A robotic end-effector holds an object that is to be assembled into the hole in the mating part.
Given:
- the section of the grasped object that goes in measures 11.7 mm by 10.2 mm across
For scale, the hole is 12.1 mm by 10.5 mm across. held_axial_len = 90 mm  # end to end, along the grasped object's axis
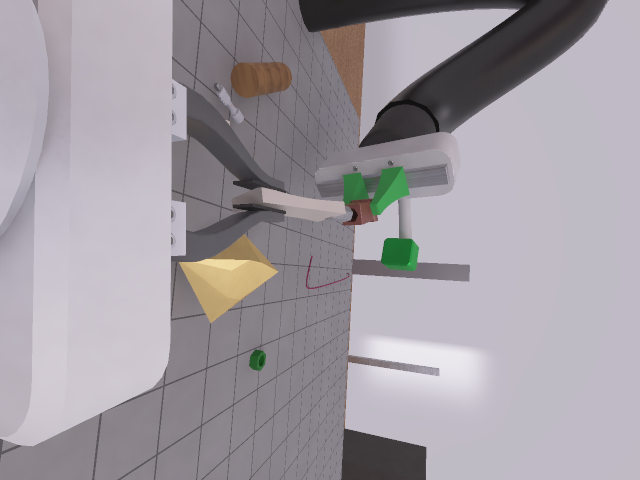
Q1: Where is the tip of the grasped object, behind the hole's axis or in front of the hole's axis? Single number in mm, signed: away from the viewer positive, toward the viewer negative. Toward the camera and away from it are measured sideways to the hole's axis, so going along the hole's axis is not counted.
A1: -5.6

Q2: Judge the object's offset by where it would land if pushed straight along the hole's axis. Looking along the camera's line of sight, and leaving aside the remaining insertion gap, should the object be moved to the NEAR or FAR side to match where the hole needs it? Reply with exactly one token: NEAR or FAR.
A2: FAR

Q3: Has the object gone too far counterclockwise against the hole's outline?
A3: Yes

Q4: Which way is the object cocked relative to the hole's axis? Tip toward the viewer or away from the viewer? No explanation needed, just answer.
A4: Toward

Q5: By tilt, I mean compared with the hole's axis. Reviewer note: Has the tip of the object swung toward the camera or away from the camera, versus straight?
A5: The tip has swung 3° toward the camera.

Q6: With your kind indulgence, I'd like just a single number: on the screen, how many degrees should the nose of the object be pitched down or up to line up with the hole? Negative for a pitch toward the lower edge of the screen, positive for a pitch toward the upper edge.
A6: +15°

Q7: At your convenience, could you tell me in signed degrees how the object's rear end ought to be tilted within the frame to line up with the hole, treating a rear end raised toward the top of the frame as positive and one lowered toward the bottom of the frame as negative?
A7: -15°

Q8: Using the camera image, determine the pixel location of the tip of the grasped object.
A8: [346, 214]

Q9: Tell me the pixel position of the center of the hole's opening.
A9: [351, 215]

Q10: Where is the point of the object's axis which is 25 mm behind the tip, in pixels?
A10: [325, 211]

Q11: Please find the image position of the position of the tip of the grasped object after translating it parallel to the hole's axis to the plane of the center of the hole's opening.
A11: [356, 211]

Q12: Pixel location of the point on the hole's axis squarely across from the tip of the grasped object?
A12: [341, 218]
